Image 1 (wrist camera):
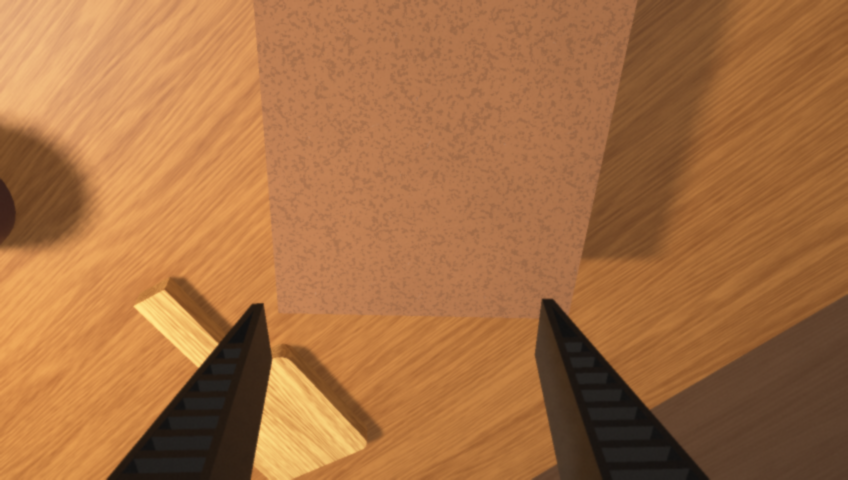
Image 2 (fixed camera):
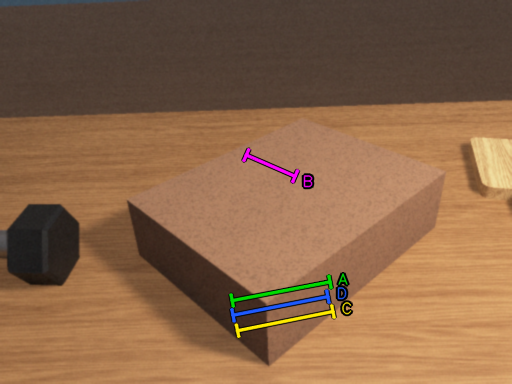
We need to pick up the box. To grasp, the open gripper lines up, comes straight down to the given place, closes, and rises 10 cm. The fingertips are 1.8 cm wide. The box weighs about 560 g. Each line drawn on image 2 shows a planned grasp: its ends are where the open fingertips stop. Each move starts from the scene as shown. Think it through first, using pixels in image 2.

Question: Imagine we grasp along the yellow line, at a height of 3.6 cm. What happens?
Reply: Open fingertips: (237, 330) and (332, 311)
Way in: clear.
The fingers overlap it by 2.5 cm from their tips.
They meet a corner or a slope.
That's too steep for friction to hold.
Answer: It slips out as the fingers close.

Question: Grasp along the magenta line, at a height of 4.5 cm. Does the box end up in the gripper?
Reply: Open fingertips: (246, 155) and (295, 176)
Way in: a finger hits the box at (291, 166).
Answer: No
